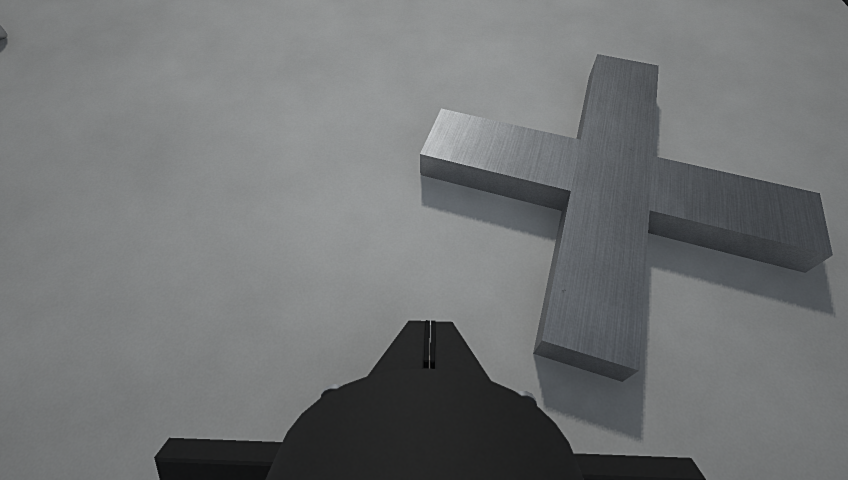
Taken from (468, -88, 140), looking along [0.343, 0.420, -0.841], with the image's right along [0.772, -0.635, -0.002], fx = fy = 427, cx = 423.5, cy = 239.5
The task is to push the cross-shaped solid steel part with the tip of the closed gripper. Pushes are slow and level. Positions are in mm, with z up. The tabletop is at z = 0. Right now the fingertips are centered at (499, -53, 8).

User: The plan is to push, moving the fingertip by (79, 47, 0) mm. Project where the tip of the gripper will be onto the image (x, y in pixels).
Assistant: (501, 144)

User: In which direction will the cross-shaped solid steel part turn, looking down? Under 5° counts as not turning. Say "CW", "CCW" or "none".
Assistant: CW
